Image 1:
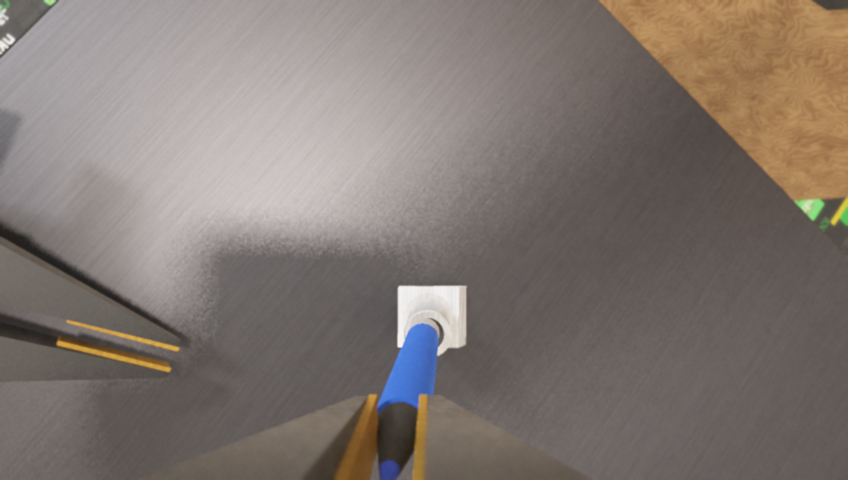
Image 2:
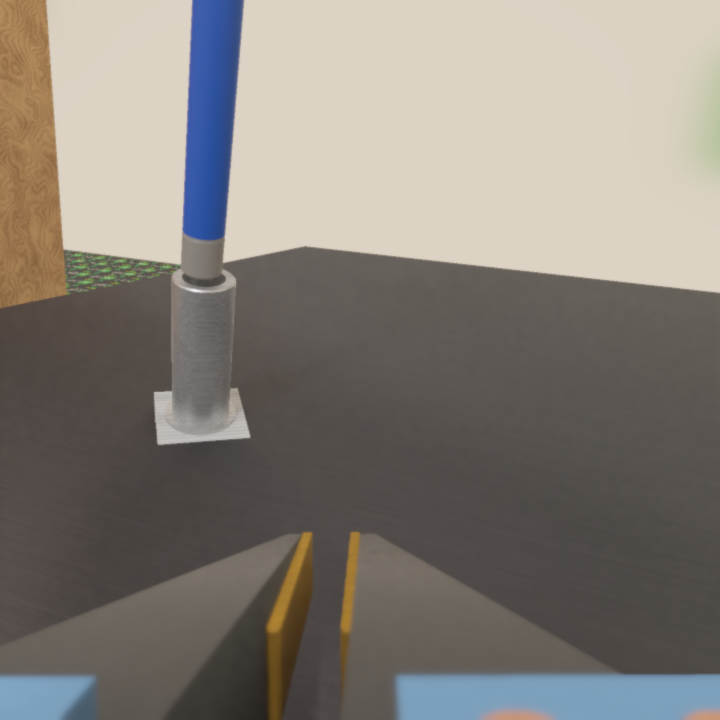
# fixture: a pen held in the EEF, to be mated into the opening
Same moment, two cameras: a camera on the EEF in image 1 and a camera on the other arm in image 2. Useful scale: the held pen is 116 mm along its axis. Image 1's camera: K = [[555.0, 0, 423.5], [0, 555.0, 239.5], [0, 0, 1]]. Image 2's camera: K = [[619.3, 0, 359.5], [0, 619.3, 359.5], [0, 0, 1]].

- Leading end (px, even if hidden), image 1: (424, 332)
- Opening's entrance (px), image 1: (427, 334)
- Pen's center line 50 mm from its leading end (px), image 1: (414, 369)
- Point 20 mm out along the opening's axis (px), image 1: (427, 344)
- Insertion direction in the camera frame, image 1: [0.01, 0.01, 1.00]
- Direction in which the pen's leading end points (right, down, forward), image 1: [0.05, -0.03, 1.00]
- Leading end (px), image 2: (201, 272)
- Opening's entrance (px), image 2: (204, 277)
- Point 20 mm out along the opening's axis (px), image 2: (205, 205)
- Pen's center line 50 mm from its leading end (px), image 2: (213, 71)
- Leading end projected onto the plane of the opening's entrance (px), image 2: (201, 279)
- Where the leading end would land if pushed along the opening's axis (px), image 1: (424, 331)
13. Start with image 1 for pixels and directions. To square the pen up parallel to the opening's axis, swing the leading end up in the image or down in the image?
Down
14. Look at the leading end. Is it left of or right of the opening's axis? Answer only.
Left
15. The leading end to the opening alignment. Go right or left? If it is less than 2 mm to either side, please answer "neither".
neither
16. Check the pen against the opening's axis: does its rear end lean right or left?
Left
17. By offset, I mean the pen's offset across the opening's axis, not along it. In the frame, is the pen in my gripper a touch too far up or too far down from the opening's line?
up
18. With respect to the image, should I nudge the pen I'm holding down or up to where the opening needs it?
down
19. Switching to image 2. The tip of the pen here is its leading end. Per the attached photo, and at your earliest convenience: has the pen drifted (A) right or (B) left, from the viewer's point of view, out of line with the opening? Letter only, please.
B
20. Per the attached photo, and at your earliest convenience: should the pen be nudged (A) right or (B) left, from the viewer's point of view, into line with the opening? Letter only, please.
A
